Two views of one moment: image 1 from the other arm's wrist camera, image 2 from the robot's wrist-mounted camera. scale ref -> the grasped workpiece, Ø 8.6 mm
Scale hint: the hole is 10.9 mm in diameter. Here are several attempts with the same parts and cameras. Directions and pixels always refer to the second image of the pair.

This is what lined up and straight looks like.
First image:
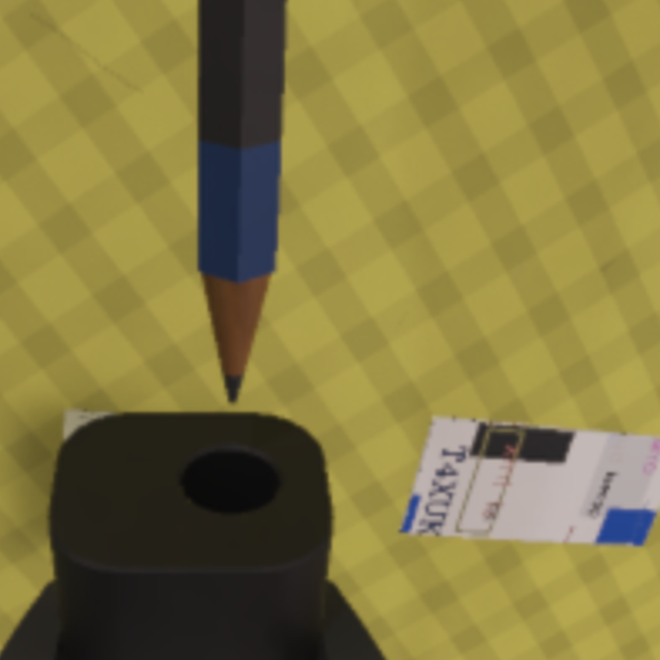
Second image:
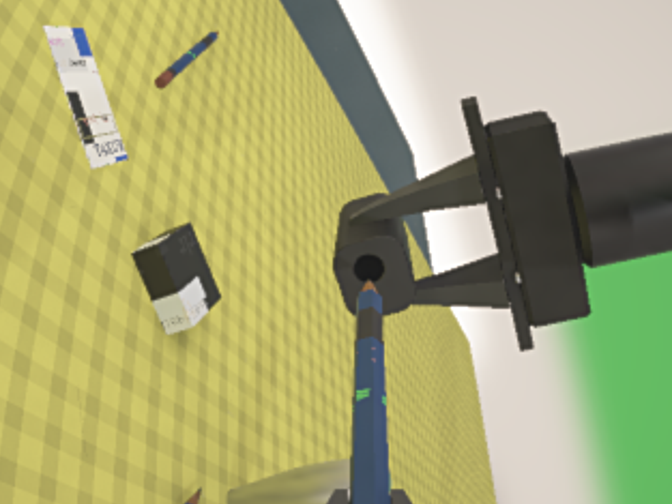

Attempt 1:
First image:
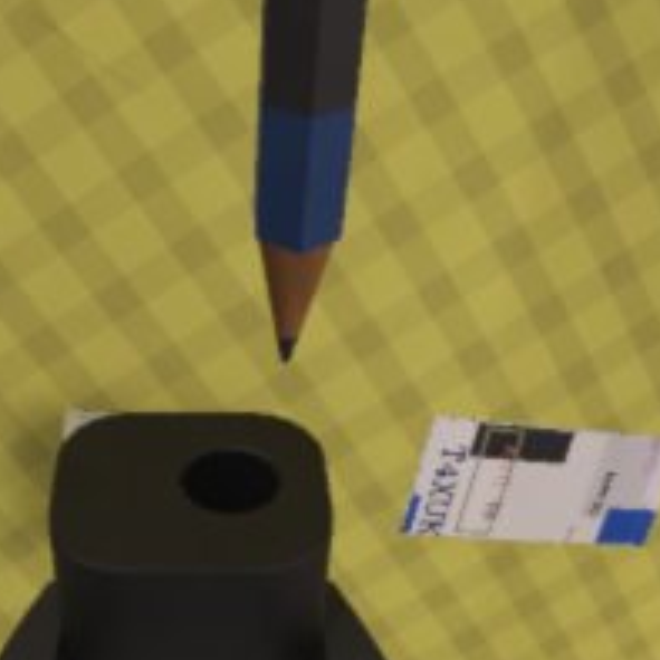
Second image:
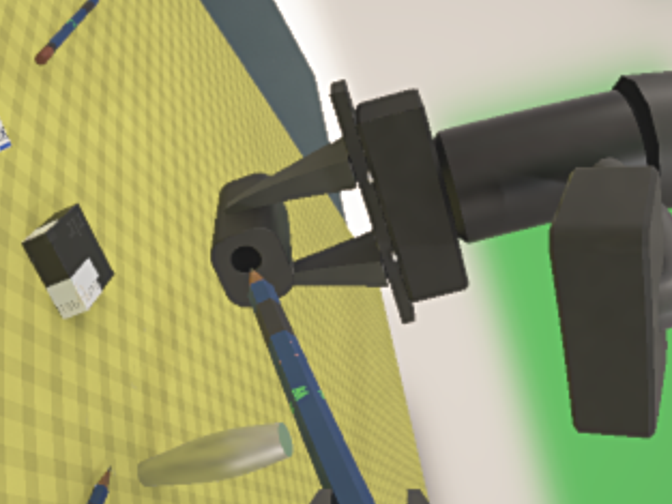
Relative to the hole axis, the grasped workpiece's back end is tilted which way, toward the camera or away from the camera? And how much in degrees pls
Toward, 4°
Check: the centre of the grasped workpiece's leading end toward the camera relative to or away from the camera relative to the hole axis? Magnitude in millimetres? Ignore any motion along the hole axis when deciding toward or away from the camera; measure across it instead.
Toward, 6.1 mm
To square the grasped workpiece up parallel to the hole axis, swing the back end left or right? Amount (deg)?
Left, 10°
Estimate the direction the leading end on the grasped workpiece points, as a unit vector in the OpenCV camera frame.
[-0.32, -0.47, 0.82]

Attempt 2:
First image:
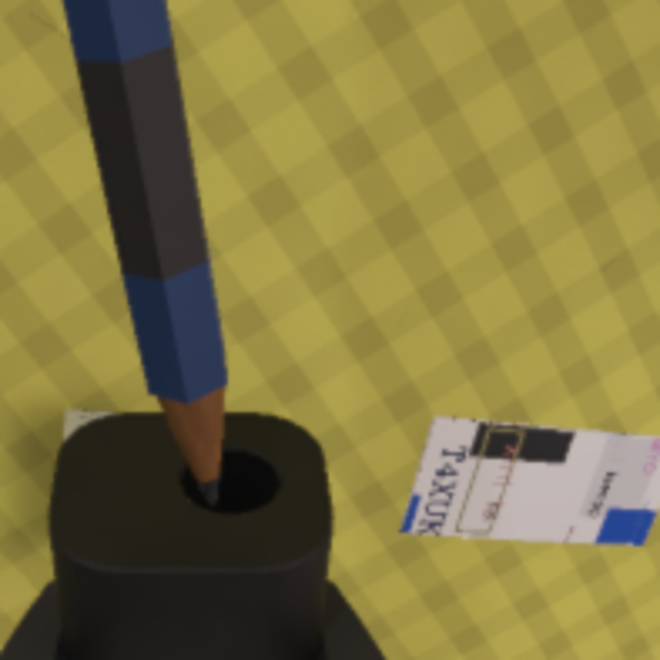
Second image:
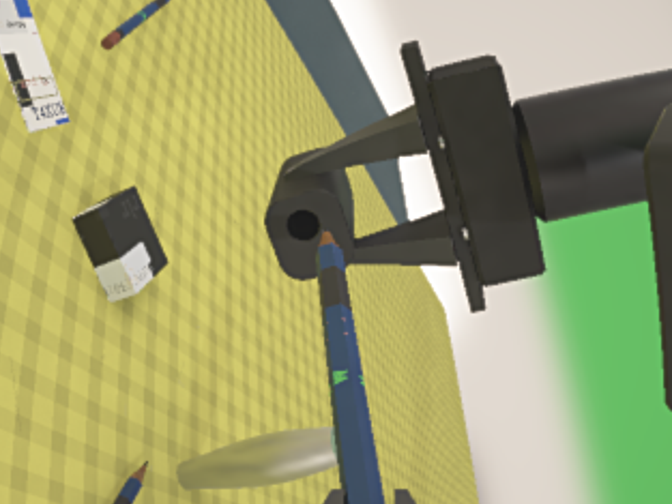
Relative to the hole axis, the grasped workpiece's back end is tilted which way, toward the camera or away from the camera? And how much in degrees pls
Away, 7°
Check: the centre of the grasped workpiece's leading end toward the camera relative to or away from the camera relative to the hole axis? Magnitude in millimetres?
Toward, 1.1 mm
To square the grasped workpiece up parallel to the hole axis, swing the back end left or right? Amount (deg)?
Left, 6°
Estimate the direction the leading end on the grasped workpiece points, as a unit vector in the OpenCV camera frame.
[-0.12, -0.59, 0.80]

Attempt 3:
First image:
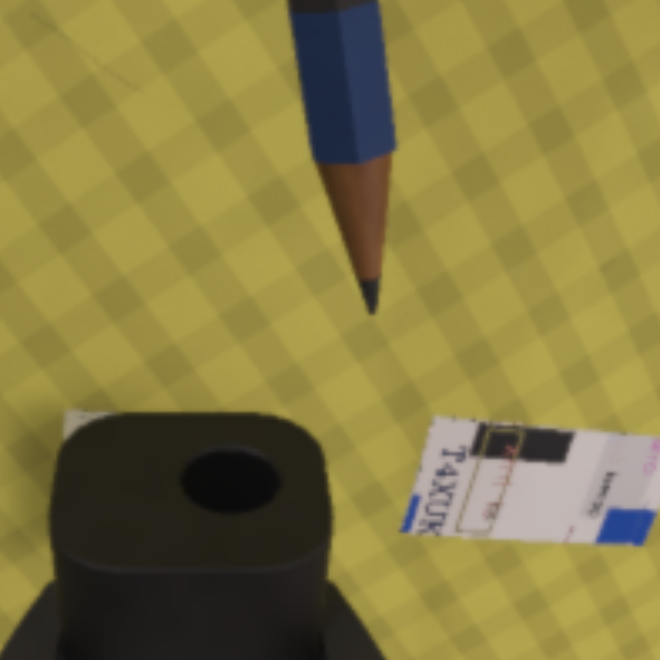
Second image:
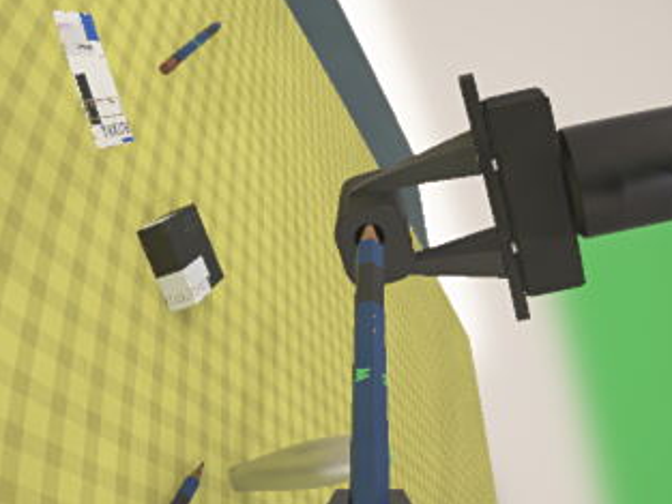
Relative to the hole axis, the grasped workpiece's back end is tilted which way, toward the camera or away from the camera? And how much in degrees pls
Away, 11°
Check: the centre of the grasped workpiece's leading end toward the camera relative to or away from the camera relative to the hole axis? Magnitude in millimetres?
Toward, 13.6 mm
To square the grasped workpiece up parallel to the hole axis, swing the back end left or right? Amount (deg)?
0°
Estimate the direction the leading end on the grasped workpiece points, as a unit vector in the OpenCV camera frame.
[-0.01, -0.61, 0.80]
